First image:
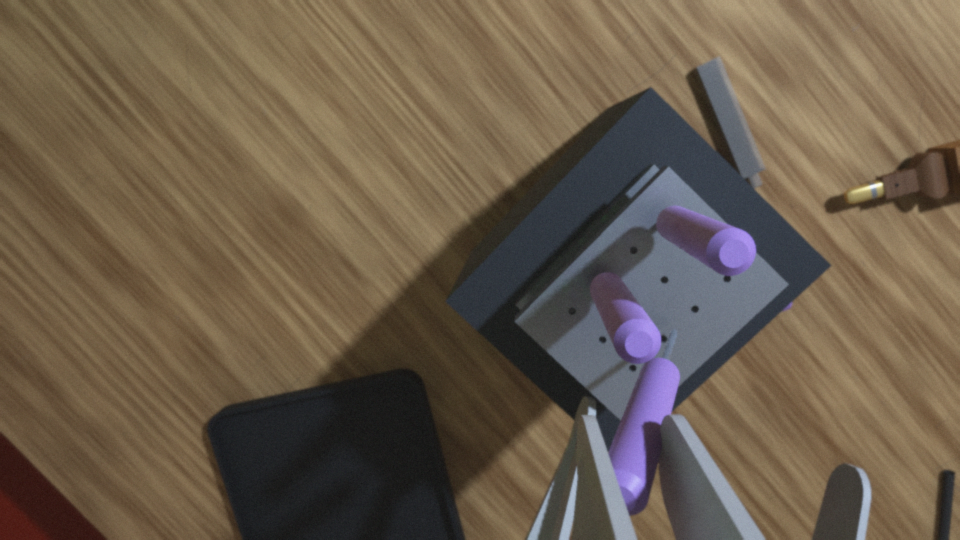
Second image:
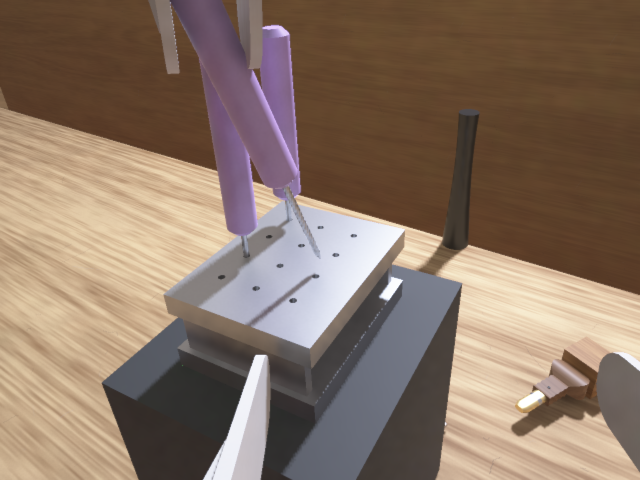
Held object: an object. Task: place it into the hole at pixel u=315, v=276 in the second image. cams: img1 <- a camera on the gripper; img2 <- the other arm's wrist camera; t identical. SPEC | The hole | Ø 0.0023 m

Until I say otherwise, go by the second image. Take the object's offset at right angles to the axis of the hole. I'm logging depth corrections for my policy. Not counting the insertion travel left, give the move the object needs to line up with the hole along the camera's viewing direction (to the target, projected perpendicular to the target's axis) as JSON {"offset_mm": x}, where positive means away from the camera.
{"offset_mm": -4}

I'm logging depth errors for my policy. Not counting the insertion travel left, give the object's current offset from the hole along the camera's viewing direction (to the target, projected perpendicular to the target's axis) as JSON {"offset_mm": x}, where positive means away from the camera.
{"offset_mm": 4}

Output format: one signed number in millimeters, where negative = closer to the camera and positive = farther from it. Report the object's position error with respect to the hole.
4

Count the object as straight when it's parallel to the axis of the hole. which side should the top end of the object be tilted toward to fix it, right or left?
right

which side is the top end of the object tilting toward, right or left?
left

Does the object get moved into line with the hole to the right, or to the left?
left

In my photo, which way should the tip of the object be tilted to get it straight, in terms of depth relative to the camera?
Toward the camera

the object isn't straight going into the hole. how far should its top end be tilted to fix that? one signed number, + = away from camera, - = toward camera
+10°
